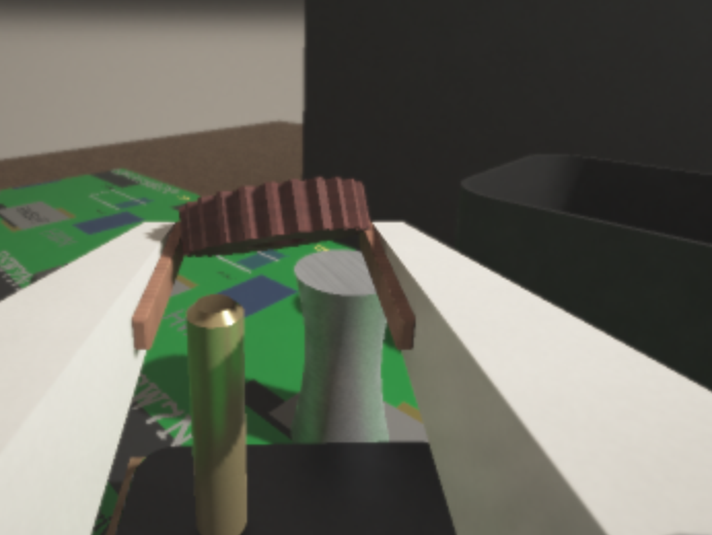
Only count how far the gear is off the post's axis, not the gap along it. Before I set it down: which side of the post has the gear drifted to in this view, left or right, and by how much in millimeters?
Right, 12.8 millimeters
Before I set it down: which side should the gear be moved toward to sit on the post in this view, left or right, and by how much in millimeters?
Left, 12.8 millimeters
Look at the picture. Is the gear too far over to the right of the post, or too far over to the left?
right
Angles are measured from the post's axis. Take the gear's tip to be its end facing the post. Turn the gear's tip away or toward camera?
away
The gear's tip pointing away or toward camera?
toward
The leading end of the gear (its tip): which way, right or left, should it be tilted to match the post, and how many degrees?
Left, 6.3°
